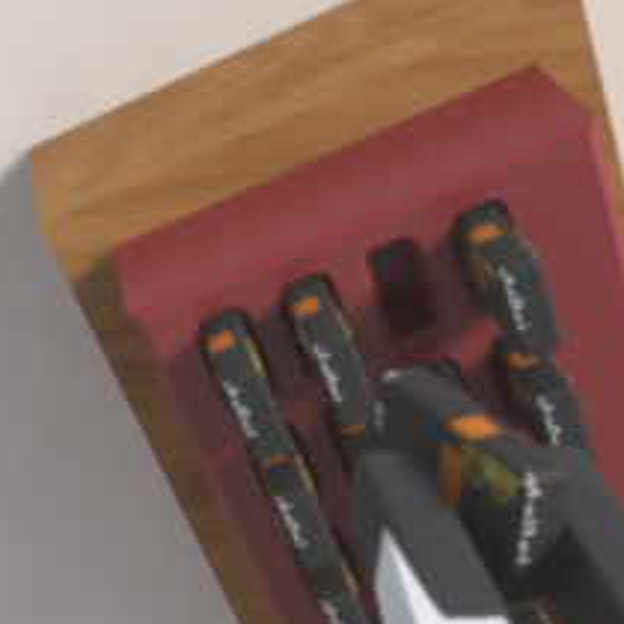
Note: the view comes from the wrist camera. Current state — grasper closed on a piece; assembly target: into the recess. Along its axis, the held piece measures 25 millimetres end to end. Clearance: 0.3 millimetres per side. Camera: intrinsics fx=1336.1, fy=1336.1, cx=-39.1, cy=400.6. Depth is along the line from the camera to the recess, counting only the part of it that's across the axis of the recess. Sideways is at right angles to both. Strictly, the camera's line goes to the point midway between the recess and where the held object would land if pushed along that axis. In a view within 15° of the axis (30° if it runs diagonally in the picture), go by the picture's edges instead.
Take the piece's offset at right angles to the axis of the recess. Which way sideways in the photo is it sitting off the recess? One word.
left

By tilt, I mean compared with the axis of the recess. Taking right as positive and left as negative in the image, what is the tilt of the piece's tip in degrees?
-16°

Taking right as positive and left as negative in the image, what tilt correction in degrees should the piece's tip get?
16°

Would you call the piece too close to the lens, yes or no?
Yes

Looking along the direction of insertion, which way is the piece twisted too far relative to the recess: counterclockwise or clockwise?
clockwise
